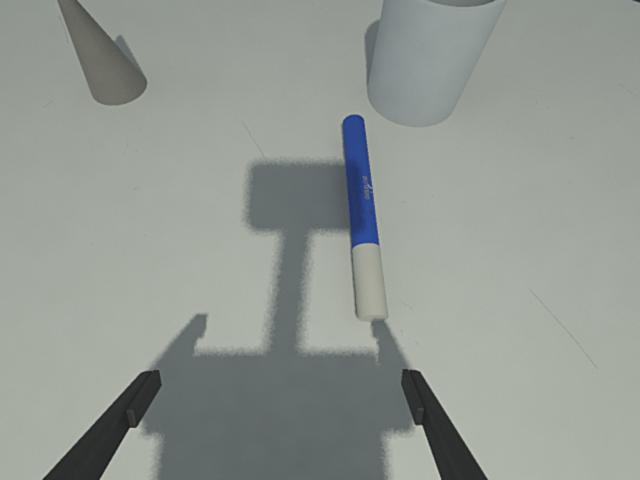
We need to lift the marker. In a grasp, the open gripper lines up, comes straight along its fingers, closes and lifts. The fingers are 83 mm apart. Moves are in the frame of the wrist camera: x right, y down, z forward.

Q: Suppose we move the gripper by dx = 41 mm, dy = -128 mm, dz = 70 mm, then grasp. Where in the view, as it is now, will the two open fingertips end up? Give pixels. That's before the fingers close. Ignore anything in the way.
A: [295, 96] and [442, 99]

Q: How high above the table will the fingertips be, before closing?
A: 51 mm

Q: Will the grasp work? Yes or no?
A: No

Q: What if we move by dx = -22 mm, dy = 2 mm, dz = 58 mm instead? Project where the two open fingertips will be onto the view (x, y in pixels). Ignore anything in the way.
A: [173, 333] and [331, 333]

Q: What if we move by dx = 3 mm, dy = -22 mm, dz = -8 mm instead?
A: [157, 318] and [415, 318]
